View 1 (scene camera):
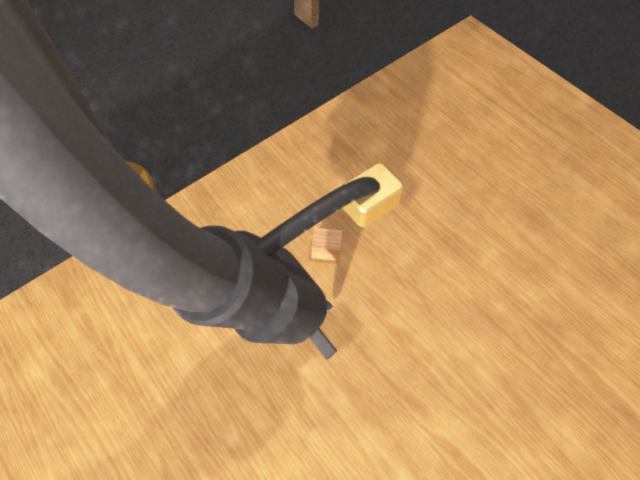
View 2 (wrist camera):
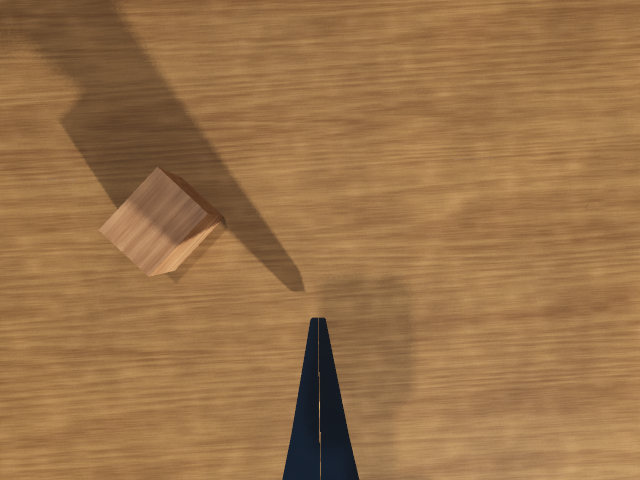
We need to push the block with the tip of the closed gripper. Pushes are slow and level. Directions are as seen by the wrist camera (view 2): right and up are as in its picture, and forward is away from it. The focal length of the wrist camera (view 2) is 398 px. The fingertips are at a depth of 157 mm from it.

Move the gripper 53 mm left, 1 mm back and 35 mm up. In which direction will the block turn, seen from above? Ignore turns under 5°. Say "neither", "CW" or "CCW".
neither

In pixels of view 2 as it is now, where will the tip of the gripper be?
(183, 232)

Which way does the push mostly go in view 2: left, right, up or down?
left

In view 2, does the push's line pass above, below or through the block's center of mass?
Through it

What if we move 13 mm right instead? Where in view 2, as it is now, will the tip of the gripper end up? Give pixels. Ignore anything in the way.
(350, 321)
